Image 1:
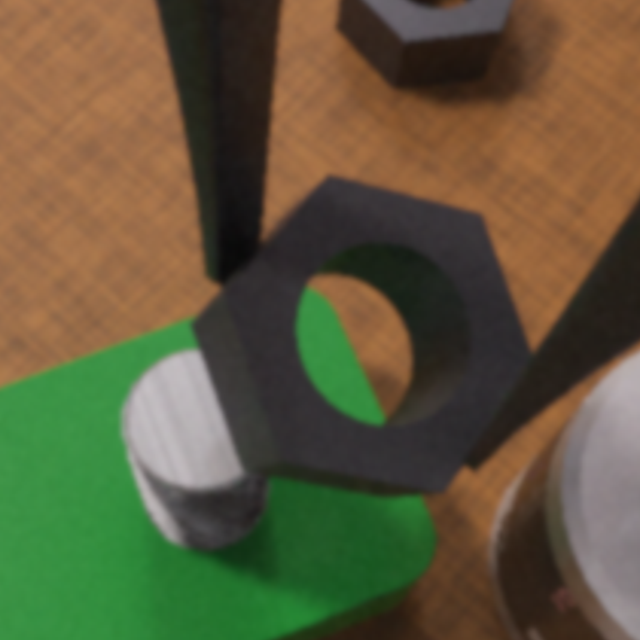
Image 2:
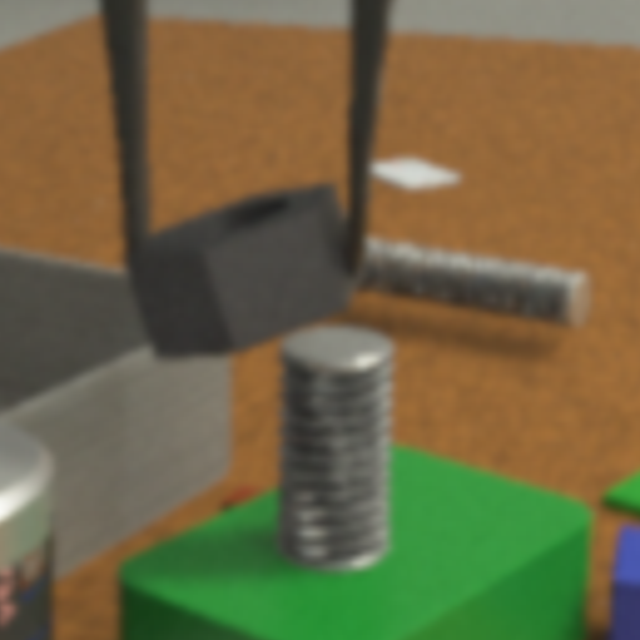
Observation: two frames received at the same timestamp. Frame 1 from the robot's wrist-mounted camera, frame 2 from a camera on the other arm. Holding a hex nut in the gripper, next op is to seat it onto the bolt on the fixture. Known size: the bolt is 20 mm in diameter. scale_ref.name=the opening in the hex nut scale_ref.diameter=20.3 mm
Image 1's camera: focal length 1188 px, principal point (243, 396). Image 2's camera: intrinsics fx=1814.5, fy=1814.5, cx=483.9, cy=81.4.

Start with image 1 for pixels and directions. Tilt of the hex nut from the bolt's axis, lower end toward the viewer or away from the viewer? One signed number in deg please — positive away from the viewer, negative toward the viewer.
10
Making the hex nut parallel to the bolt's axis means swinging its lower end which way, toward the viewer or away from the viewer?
toward
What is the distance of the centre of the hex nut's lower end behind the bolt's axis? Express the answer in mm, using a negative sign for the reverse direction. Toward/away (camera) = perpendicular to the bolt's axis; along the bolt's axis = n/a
6.6
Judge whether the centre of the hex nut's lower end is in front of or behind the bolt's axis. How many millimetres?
6.6 mm behind
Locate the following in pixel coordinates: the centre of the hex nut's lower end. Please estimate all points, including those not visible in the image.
(334, 356)
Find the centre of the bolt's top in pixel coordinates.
(199, 418)
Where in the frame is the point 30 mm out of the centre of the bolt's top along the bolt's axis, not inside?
(192, 330)
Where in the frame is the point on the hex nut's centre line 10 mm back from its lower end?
(363, 343)
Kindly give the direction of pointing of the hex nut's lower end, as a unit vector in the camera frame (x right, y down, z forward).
[-0.26, 0.12, 0.96]
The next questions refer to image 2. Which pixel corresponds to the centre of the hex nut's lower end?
(262, 318)
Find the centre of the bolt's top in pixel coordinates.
(336, 344)
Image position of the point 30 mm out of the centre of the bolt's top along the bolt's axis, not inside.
(339, 173)
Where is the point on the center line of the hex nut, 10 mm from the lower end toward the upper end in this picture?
(243, 261)
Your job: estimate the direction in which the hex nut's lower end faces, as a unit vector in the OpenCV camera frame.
[0.28, 0.95, 0.15]
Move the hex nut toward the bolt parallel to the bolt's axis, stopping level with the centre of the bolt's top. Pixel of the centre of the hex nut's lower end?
(262, 368)
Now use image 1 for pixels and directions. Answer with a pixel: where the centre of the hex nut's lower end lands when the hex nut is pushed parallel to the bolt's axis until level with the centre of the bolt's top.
(328, 379)
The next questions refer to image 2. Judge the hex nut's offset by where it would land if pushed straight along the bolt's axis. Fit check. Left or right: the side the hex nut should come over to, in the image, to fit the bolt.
Right
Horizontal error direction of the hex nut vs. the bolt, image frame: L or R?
L
